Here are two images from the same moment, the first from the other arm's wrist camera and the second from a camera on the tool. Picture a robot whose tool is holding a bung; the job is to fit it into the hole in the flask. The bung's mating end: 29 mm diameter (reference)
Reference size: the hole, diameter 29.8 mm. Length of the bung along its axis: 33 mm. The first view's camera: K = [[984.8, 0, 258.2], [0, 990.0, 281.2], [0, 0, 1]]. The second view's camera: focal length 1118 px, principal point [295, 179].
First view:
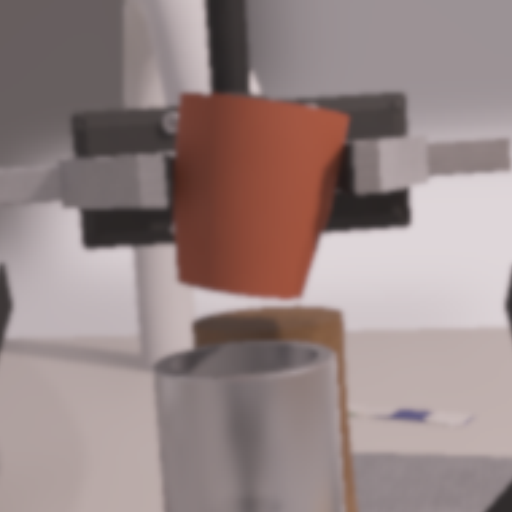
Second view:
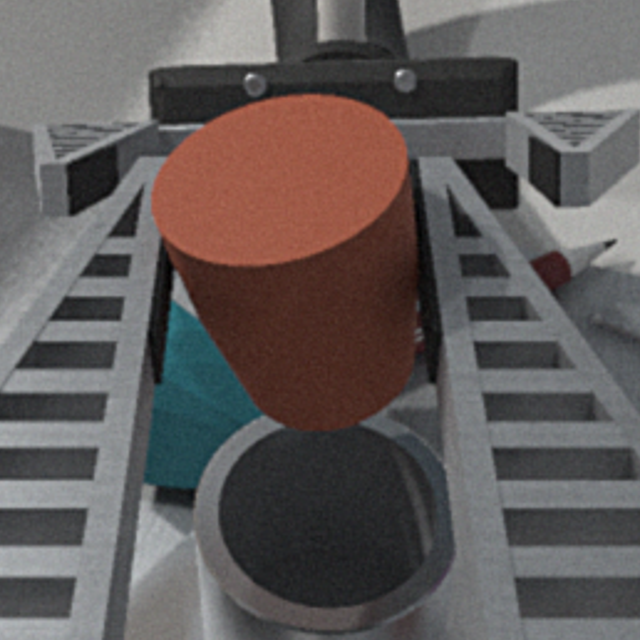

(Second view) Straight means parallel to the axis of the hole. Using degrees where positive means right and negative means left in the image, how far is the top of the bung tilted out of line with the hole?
-11.5°

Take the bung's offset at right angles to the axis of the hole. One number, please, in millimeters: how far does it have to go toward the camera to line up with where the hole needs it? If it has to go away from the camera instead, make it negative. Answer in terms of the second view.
+12.3 mm
